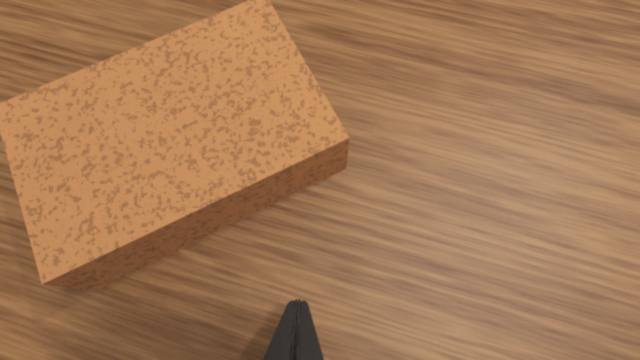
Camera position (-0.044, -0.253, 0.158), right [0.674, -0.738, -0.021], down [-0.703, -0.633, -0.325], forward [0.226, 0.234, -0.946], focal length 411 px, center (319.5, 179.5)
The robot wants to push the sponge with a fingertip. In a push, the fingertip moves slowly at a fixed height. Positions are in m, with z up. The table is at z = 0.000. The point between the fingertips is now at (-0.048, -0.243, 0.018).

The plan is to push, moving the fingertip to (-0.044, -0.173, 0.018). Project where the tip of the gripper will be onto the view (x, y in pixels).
(167, 165)

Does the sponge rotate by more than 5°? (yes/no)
yes
